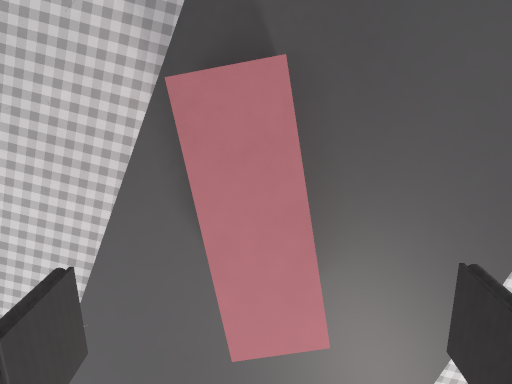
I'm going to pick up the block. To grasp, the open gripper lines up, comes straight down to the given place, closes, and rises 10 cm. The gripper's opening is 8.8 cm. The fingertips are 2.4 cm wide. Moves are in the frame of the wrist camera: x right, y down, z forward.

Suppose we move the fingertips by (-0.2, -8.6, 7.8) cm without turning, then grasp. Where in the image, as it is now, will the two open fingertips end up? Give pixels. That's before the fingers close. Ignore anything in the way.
(157, 61) and (357, 57)

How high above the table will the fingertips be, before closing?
3.3 cm

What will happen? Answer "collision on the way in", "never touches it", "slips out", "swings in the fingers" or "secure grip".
secure grip

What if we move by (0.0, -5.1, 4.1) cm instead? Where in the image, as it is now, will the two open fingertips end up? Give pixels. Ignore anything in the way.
(135, 127) and (391, 123)

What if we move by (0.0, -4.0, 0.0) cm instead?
(81, 144) and (452, 138)

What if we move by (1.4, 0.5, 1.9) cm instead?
(160, 309) and (468, 307)

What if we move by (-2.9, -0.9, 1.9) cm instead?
(11, 260) and (316, 257)
